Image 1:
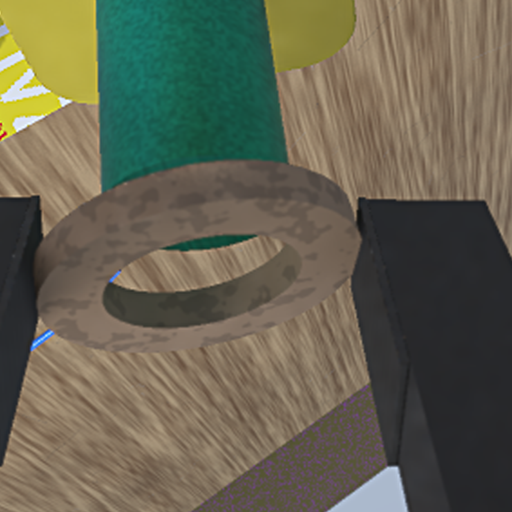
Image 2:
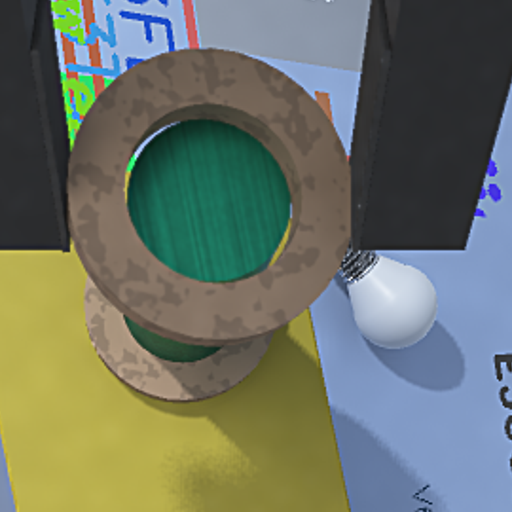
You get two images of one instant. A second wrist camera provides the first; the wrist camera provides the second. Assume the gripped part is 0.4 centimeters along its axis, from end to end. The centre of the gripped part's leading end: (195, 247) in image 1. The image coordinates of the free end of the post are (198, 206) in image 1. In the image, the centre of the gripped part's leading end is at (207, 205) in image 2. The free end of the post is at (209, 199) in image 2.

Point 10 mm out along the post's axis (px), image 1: (206, 295)
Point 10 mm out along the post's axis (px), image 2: (217, 169)
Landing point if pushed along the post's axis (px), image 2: (205, 215)
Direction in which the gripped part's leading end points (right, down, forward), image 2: [-0.19, 0.02, 0.98]
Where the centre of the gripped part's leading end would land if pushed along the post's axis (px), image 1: (192, 216)
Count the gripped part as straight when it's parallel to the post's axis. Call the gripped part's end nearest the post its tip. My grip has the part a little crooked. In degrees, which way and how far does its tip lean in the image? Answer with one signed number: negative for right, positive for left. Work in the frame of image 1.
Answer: 6.0°
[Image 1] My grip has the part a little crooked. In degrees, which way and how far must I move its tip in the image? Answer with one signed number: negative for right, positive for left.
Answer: -6.0°
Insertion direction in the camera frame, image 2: [-0.09, 0.02, 1.00]
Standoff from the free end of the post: 3.6 mm
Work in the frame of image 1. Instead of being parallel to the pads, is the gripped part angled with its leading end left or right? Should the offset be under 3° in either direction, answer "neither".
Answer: Left
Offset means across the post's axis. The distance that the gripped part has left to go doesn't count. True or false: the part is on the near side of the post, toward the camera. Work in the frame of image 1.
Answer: False
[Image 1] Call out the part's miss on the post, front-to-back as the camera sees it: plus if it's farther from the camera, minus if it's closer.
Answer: +1.9 mm
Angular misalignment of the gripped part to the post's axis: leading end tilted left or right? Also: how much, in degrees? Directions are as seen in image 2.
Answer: Left, 5.8°
